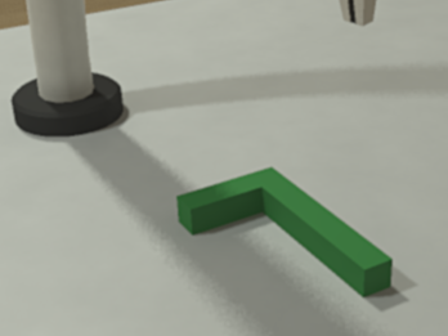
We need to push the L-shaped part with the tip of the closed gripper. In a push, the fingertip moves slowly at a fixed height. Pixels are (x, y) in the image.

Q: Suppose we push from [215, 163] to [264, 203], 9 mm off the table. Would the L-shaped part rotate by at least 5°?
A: No
